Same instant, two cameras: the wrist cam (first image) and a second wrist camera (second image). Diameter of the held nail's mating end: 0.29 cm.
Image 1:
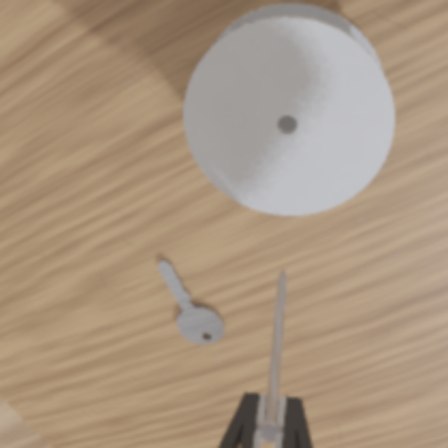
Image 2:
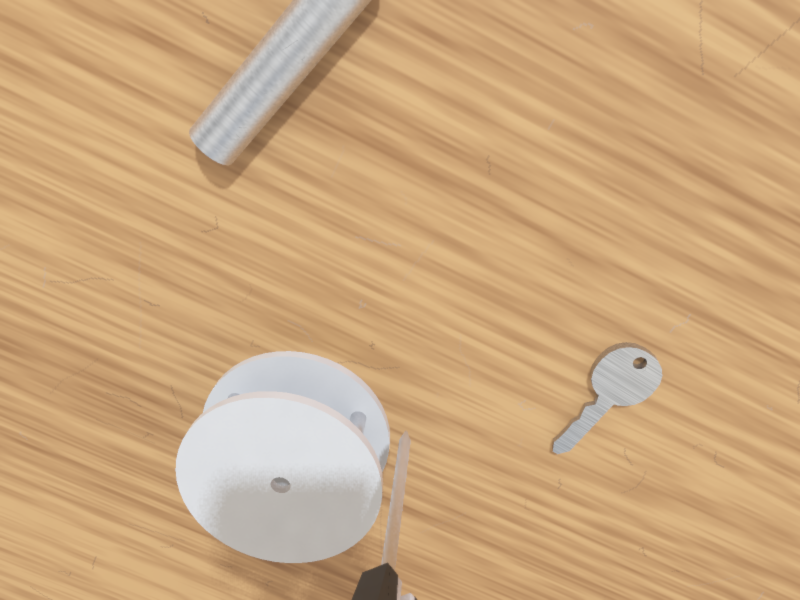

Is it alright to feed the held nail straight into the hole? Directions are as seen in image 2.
Not yet. Move the held nail 30 mm left and 33 mm to the far side. Then push it straight in.
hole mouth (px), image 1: [287, 125]
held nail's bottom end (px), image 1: [283, 268]
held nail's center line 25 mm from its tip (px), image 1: [279, 321]
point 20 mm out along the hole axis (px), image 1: [283, 153]
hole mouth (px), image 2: [280, 485]
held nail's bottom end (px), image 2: [406, 430]
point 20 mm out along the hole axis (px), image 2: [262, 536]
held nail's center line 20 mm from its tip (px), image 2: [399, 481]
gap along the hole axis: 6 mm
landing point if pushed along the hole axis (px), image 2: [407, 416]
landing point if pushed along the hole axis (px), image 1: [284, 257]
